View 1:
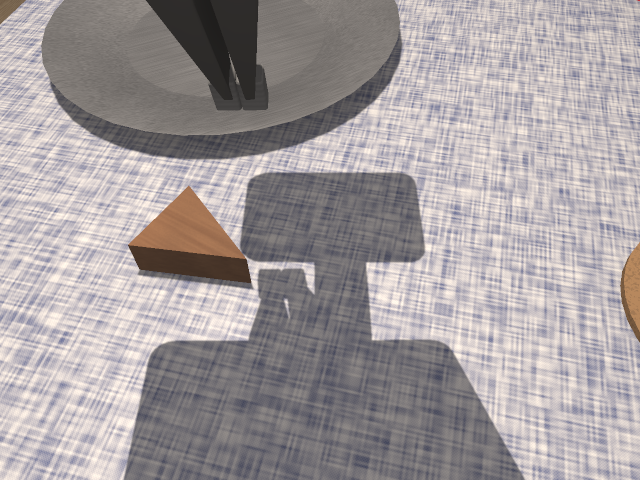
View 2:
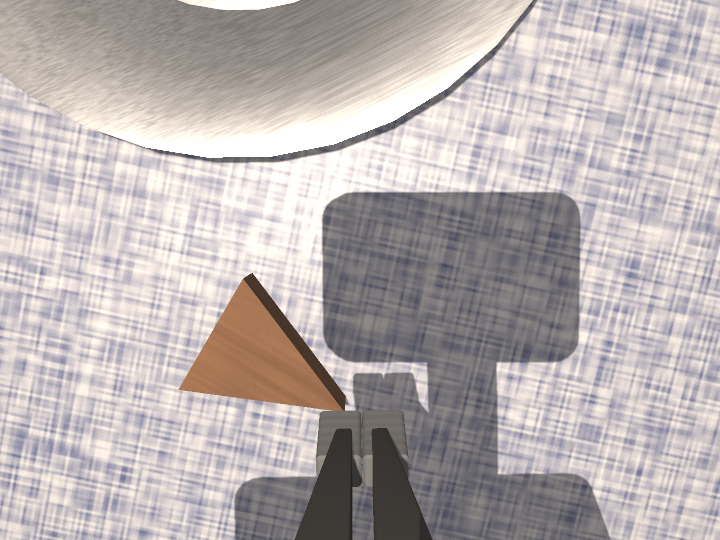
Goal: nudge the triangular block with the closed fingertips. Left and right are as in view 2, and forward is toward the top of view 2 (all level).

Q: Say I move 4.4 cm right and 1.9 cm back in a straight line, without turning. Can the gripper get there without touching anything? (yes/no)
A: yes
